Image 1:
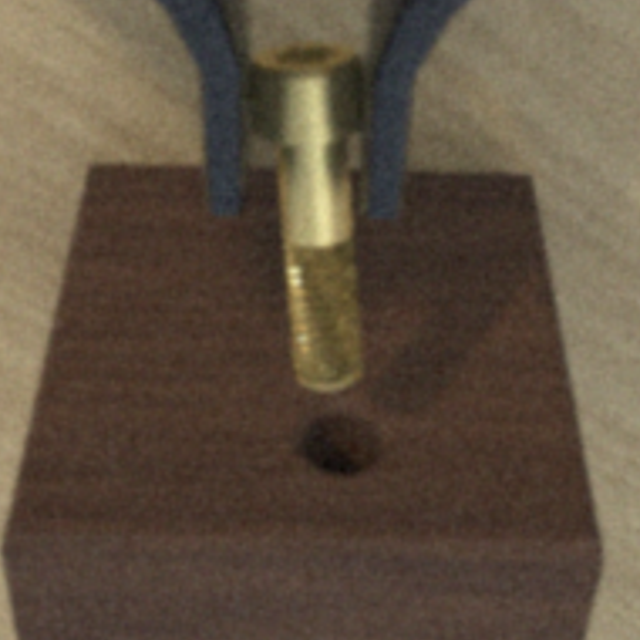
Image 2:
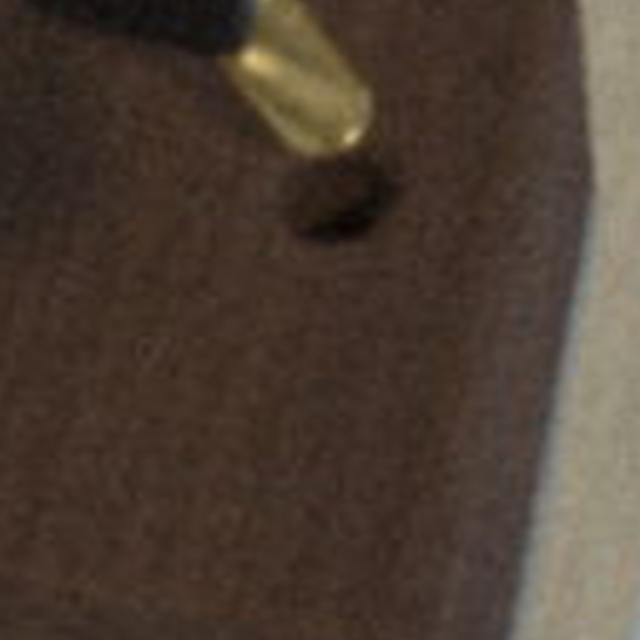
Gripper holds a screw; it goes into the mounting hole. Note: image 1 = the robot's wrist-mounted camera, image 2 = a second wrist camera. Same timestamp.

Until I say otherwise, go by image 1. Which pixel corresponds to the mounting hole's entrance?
(343, 435)

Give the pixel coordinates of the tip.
(329, 373)

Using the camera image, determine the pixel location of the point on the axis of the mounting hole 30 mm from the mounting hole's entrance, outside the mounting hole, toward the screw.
(356, 184)

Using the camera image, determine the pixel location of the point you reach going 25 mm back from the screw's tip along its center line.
(308, 103)

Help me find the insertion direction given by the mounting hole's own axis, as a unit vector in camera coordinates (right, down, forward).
[-0.04, 0.79, 0.61]

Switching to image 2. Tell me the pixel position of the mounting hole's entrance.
(331, 187)

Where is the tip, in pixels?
(329, 117)

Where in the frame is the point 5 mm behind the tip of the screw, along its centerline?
(292, 73)

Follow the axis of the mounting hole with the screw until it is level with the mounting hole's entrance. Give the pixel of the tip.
(351, 210)

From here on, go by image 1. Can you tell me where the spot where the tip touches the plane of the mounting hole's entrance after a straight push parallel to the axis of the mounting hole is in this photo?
(325, 449)

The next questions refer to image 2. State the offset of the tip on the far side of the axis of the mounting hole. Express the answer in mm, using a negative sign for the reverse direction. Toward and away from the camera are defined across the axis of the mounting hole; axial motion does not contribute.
-2.2

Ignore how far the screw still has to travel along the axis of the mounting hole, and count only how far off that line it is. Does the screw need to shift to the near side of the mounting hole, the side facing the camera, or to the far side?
far

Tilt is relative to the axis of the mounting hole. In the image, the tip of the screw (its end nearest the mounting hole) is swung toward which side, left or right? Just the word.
right

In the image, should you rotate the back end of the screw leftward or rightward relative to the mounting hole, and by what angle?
Rightward, 18°
